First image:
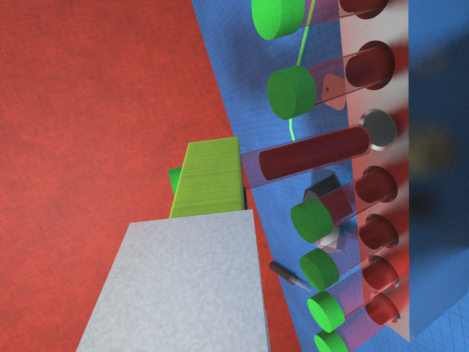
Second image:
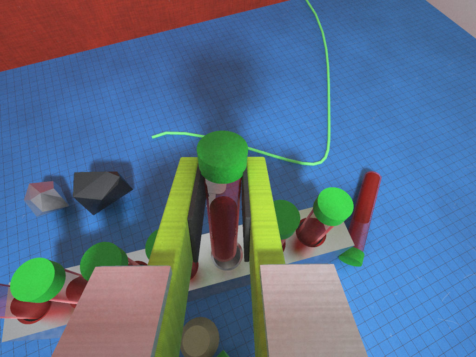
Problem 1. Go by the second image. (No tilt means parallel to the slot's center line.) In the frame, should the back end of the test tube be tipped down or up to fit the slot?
down

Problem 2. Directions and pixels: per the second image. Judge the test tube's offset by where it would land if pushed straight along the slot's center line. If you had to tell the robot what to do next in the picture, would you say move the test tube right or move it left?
I'd say move it right.
